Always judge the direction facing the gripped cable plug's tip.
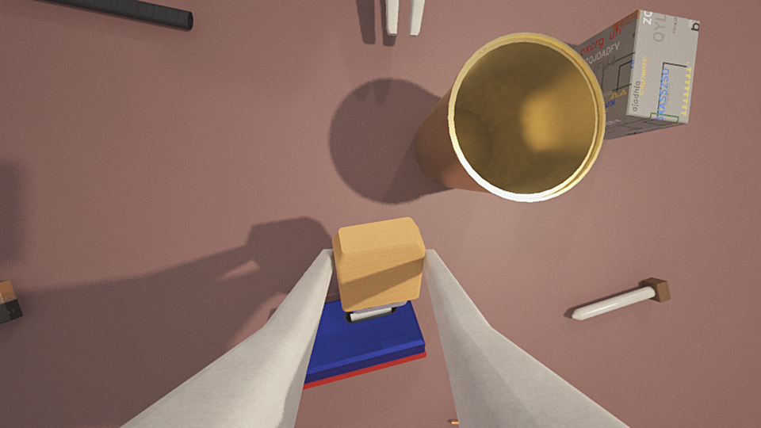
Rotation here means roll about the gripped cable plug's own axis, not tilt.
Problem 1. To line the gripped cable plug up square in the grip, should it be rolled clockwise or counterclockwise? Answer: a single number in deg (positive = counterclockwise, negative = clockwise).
12

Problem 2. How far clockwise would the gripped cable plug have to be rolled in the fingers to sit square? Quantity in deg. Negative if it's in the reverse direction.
-12
